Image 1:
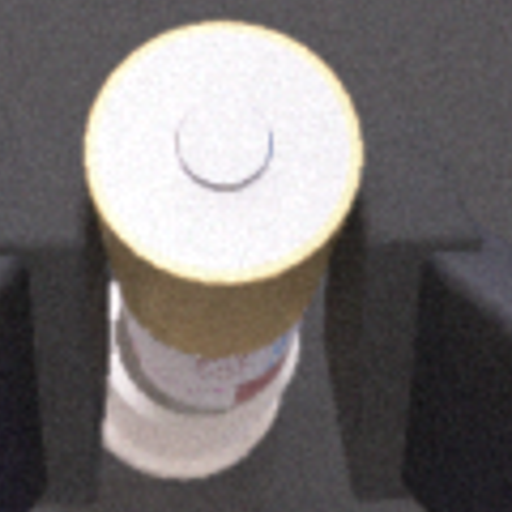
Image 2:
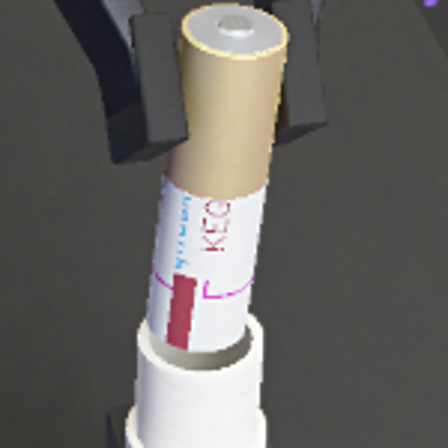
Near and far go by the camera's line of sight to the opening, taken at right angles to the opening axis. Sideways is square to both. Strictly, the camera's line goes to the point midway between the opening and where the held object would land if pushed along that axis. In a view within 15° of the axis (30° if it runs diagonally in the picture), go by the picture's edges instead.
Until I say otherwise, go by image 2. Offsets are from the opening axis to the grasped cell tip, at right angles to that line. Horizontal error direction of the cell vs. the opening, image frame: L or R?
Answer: L
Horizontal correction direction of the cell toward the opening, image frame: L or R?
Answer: R
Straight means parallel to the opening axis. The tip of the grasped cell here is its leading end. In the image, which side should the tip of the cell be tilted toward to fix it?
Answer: Right
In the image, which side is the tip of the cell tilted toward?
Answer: Left
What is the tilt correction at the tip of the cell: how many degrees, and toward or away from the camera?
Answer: 5° away from the camera
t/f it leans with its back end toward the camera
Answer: false
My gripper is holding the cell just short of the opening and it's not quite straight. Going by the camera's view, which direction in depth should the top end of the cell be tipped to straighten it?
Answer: Toward the camera
